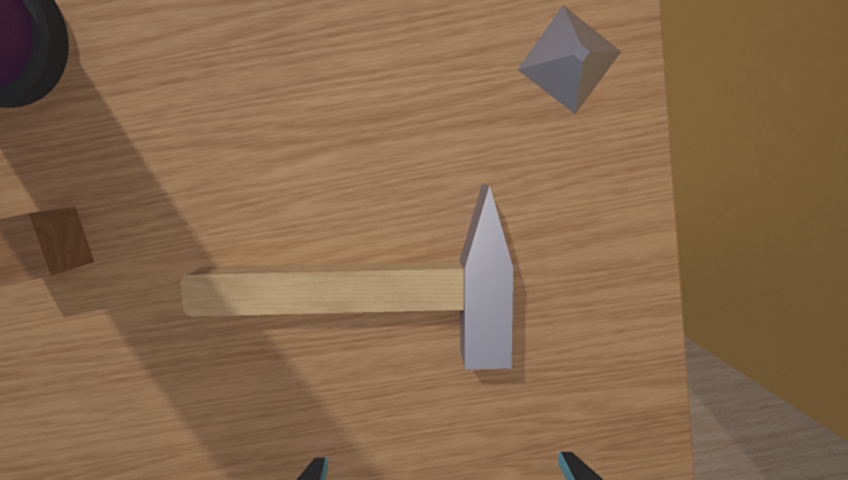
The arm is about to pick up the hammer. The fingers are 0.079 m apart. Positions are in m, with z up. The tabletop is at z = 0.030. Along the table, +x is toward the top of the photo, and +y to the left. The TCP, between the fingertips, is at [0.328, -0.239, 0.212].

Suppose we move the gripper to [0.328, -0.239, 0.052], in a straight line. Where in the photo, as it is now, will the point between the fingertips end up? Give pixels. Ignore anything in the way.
[427, 310]

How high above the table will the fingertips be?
0.022 m

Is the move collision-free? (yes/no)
no
